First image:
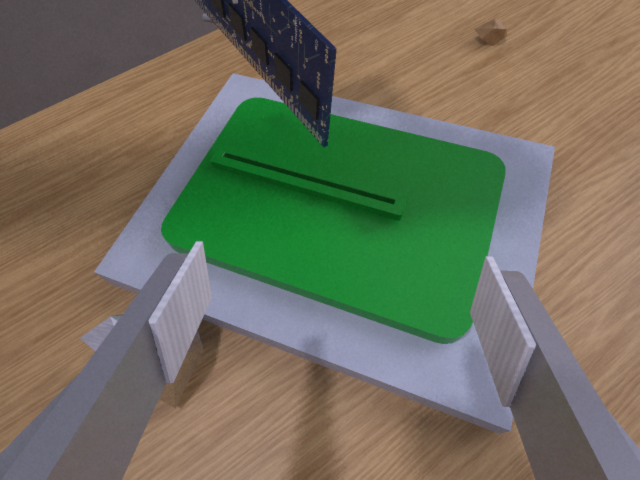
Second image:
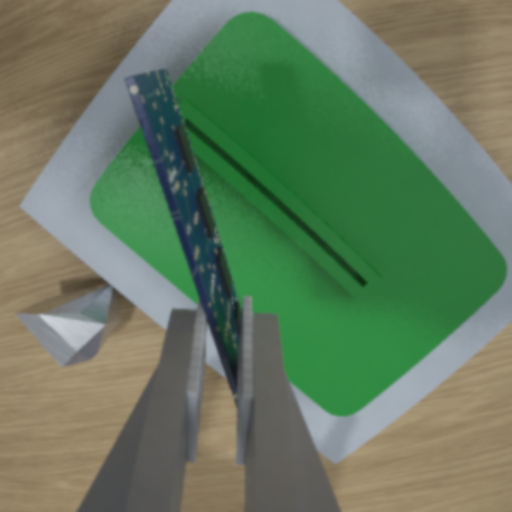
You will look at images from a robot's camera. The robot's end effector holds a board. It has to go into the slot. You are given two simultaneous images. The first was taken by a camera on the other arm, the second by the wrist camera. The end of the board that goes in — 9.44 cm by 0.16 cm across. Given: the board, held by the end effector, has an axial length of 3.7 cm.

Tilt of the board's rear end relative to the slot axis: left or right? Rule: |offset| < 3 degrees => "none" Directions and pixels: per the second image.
right

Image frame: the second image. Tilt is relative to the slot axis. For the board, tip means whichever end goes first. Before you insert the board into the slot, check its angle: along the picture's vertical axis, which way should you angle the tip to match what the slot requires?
Down

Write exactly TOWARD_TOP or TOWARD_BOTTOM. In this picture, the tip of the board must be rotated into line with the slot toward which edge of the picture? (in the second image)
TOWARD_BOTTOM

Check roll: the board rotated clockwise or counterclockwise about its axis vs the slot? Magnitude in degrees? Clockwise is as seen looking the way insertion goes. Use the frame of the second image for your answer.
33.3 degrees clockwise

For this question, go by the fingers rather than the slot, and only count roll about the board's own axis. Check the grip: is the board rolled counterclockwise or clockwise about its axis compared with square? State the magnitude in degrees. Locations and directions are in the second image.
18.2 degrees counterclockwise
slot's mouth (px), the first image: (304, 176)
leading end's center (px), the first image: (249, 61)
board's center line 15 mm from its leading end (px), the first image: (244, 23)
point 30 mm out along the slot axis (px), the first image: (299, 136)
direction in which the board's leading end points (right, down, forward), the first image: [-0.04, 0.45, 0.89]
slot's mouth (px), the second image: (279, 204)
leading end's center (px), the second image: (223, 259)
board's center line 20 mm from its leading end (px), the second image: (221, 297)
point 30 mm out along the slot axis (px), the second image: (279, 225)
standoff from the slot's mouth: 71.9 mm
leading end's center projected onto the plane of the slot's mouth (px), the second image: (243, 197)
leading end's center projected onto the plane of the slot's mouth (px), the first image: (278, 181)
